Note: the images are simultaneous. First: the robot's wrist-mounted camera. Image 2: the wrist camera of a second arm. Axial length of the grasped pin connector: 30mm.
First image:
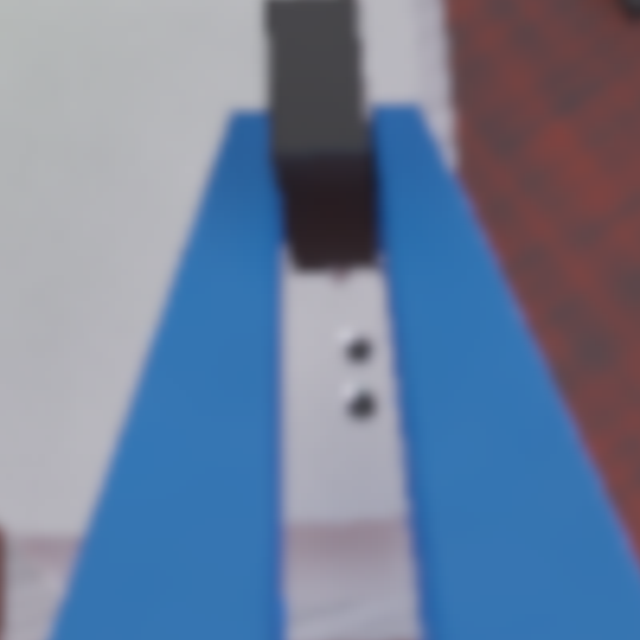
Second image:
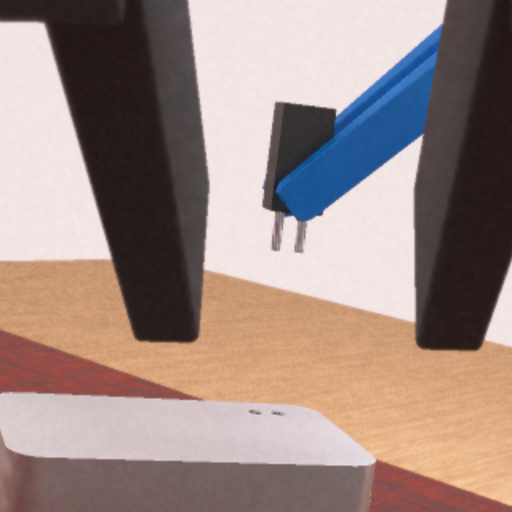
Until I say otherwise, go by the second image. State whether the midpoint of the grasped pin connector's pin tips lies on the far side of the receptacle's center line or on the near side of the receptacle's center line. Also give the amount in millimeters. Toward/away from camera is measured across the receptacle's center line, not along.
0.4 mm to the near side
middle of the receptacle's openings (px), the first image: (359, 375)
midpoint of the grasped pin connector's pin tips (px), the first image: (337, 239)
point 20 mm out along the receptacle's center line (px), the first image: (350, 303)
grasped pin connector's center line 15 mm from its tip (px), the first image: (327, 162)
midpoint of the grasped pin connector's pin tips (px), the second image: (287, 251)
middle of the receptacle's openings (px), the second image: (266, 412)
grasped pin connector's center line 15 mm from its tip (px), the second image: (296, 178)
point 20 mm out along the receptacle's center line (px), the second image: (278, 319)
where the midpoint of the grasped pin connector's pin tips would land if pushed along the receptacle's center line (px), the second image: (266, 412)
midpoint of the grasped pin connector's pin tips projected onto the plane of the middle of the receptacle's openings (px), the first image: (356, 374)

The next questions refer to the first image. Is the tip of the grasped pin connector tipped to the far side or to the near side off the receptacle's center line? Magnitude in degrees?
0°
